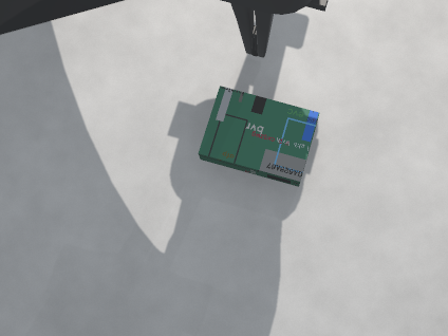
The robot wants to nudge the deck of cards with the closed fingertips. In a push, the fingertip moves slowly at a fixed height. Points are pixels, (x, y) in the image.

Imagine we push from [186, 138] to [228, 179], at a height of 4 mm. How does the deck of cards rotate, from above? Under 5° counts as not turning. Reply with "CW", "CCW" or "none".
CCW
